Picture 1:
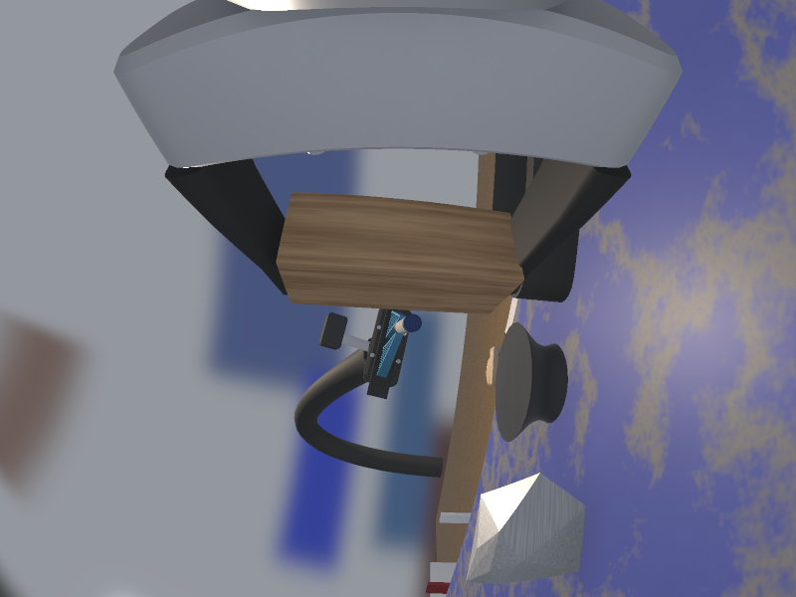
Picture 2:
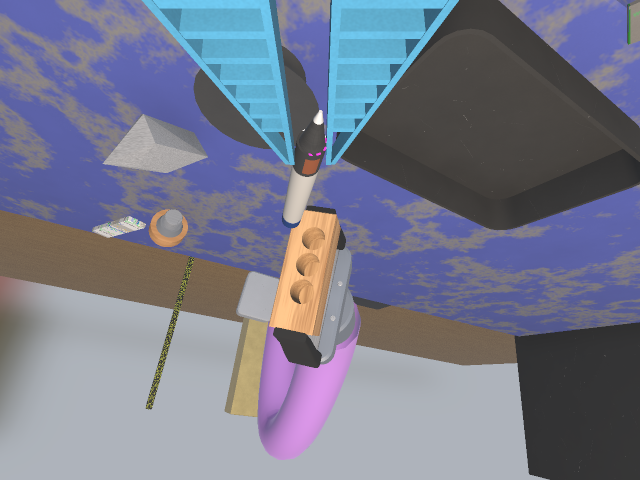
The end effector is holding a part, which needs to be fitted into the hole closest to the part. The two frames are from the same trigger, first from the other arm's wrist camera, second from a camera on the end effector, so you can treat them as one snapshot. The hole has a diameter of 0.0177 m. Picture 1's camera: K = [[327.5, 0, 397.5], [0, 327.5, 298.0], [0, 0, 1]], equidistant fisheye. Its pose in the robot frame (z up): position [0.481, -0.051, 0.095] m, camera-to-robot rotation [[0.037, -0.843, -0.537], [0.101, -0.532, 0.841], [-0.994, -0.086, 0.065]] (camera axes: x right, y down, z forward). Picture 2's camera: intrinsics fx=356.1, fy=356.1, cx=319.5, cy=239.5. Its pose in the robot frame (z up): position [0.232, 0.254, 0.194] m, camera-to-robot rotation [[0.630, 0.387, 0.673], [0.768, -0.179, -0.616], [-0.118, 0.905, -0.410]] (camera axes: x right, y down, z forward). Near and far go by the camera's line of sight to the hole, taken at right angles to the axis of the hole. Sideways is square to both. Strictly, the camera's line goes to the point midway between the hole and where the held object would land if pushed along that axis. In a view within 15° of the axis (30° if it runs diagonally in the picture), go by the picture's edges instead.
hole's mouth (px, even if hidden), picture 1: [442, 276]
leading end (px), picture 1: [413, 322]
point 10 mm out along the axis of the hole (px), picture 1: [437, 285]
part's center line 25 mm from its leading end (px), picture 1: [408, 324]
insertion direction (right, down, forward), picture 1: [0.14, -0.41, -0.90]
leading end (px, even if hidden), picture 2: [291, 219]
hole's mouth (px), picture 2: [313, 238]
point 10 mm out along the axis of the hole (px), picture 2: [311, 234]
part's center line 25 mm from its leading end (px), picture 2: [295, 205]
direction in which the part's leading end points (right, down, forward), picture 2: [-0.16, 0.26, 0.95]
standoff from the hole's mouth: 54.0 mm
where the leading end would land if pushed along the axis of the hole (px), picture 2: [306, 243]
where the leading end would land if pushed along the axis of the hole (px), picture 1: [434, 283]
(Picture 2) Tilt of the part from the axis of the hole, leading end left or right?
left
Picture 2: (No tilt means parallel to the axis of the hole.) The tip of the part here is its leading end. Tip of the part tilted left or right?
Left
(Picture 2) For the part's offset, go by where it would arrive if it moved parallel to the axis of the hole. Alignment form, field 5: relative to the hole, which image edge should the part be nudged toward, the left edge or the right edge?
Right edge
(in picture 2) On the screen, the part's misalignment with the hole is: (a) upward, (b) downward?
(b) downward
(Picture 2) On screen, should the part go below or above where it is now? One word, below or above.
above
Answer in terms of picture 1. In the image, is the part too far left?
Yes
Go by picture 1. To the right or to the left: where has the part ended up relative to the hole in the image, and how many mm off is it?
To the left, 2.0 mm
